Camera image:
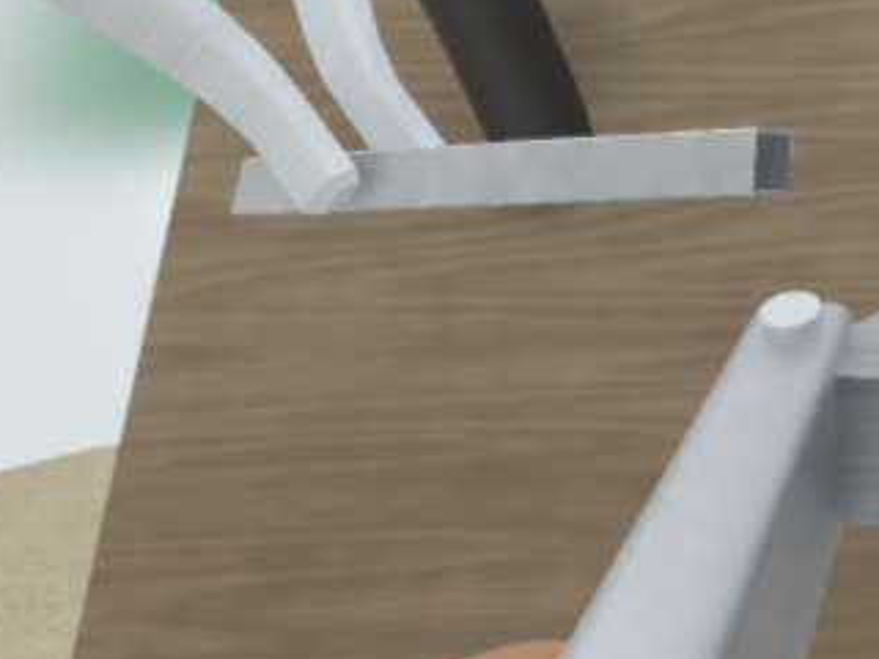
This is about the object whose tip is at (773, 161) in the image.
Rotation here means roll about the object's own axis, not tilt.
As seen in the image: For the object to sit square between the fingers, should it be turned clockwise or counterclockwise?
counterclockwise
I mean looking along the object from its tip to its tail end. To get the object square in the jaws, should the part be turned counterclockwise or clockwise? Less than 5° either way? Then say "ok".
counterclockwise
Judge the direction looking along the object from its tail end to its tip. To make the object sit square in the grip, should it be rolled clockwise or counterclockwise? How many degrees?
16.7° clockwise
